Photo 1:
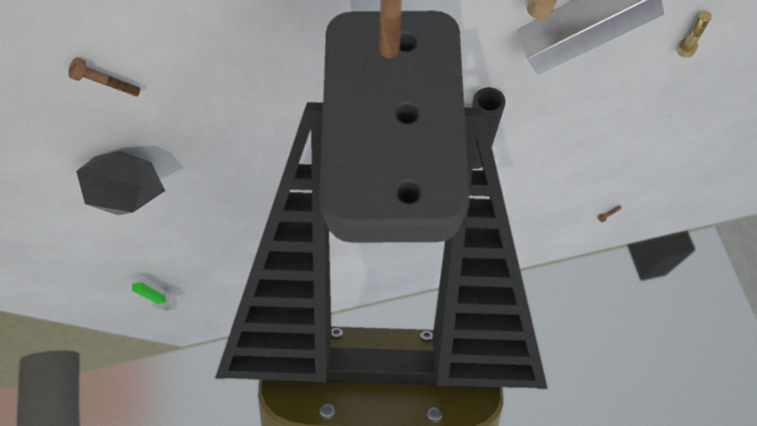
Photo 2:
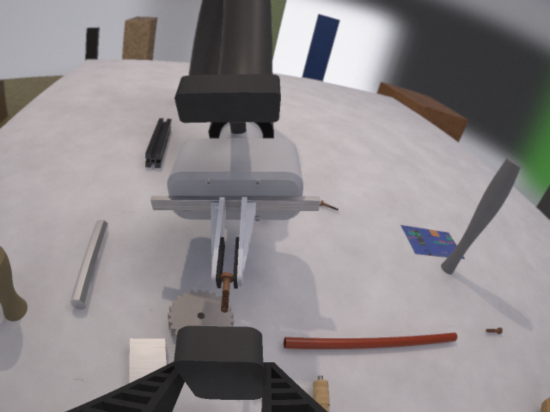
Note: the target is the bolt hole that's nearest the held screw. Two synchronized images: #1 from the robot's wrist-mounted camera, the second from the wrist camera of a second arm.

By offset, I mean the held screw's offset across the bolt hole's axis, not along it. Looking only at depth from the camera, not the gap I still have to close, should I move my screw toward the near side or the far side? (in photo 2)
Toward the near side.

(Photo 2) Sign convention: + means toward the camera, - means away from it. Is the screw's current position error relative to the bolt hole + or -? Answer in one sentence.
The error is -.

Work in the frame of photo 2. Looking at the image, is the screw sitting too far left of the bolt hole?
Yes

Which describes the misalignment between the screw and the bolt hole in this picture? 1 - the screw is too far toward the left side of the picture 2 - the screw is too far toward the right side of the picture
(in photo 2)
1

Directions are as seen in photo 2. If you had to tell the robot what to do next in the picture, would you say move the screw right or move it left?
I'd say move it right.
